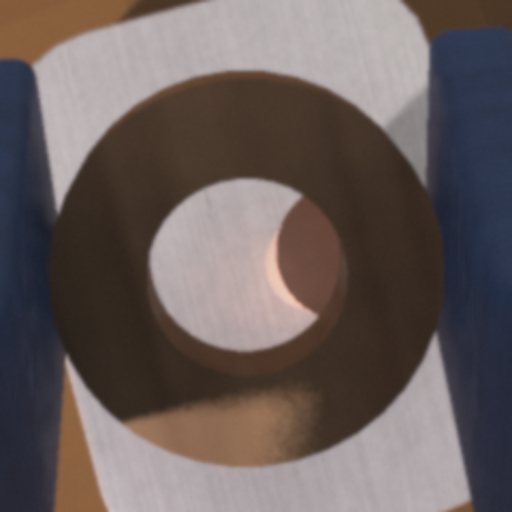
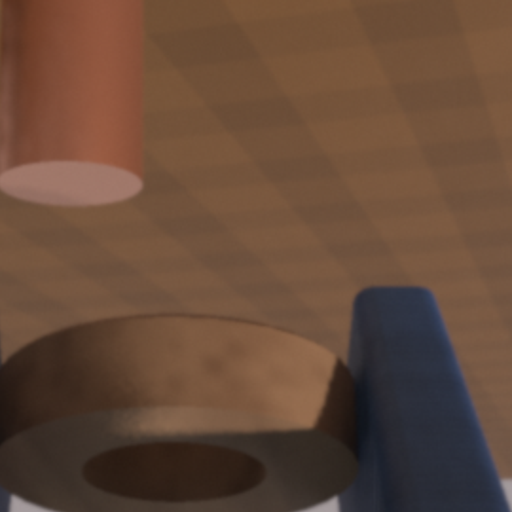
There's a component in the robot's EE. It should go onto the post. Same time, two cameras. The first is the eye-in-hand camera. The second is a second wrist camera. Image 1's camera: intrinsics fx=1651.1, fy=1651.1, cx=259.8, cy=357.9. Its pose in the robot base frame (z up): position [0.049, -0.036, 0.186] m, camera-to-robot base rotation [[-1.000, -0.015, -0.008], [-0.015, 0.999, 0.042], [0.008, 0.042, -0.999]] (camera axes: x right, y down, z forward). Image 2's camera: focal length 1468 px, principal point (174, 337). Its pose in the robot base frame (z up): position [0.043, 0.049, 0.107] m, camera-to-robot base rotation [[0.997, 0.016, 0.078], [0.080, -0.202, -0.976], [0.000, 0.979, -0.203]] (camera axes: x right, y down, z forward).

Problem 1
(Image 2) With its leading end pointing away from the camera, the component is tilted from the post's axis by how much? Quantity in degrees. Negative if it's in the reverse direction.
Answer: +12
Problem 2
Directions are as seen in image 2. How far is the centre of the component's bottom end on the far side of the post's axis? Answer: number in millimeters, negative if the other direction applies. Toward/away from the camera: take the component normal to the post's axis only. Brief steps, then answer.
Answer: Leading end at (174, 387), post at (69, 184)
Gap along the axis ≈ 12.7 mm
Pushed straight on, it lands at (174, 183)
Its miss has a component of 2.7 px closer to the camera
Scale that way ≈ 4.96 px/mm
Offset = 2.7 / 4.96 = 0.5 mm
Answer: -0.5
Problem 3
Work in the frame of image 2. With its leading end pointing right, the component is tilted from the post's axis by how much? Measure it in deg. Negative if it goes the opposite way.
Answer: +1
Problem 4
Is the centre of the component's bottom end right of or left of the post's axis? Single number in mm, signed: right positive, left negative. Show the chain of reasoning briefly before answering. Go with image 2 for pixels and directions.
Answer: Leading end at (174, 387), post at (69, 184)
Gap along the axis ≈ 12.7 mm
Pushed straight on, it lands at (174, 183)
Its miss has a component of 104.8 px right
Scale that way ≈ 16.28 px/mm
Offset = 104.8 / 16.28 = 6.4 mm
Answer: +6.4
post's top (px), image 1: (344, 251)
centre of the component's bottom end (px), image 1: (245, 259)
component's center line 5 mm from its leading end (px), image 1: (247, 277)
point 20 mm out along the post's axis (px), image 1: (367, 242)
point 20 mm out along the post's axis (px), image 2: (65, 510)
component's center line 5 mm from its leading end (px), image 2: (174, 467)
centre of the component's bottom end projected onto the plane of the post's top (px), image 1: (245, 262)
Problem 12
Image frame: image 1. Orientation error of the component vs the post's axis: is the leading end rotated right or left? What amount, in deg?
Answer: left, 1°
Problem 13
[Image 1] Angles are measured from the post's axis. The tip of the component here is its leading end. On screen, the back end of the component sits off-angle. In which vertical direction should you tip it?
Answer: Up
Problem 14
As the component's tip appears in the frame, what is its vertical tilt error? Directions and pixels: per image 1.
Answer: Tip tilted up
